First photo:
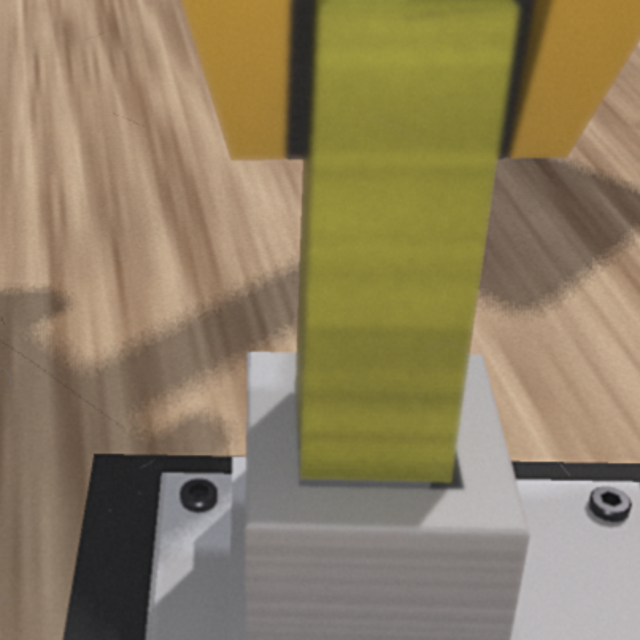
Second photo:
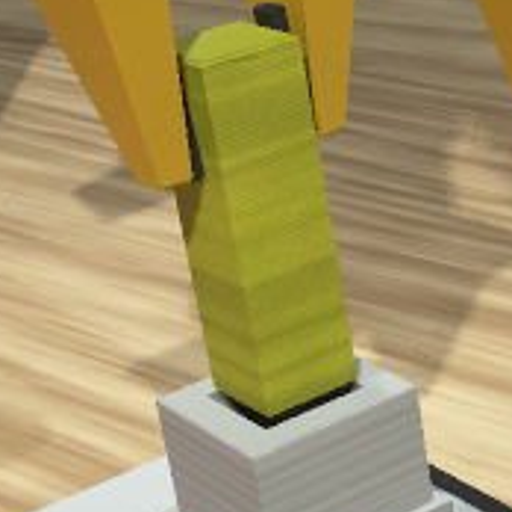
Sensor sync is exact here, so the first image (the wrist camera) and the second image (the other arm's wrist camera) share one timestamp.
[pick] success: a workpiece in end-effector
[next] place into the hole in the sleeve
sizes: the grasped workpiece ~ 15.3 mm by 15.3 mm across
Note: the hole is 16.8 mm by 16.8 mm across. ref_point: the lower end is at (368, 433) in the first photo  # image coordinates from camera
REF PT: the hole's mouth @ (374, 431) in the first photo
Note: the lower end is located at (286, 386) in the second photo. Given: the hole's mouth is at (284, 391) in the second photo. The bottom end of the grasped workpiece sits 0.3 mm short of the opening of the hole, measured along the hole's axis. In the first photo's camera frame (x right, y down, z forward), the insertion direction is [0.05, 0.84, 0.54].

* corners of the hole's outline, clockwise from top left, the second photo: (206, 395), (302, 355), (364, 386), (265, 430)
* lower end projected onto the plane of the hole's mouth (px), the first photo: (368, 435)
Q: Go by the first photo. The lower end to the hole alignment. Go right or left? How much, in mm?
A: right, 0.6 mm
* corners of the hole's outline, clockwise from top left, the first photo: (294, 380), (442, 382), (464, 489), (298, 486)
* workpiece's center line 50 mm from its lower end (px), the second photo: (224, 59)
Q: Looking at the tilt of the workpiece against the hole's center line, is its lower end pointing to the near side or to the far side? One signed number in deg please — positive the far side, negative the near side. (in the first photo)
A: 0
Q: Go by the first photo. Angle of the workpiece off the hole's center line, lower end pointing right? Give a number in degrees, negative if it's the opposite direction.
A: 0
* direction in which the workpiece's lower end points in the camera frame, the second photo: [0.10, 0.92, 0.38]
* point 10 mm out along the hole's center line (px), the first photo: (379, 360)
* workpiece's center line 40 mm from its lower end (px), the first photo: (396, 102)
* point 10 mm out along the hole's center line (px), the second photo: (273, 329)
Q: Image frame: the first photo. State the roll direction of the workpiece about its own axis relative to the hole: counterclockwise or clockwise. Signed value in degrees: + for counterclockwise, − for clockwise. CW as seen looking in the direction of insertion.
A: 0
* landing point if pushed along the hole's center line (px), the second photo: (286, 388)
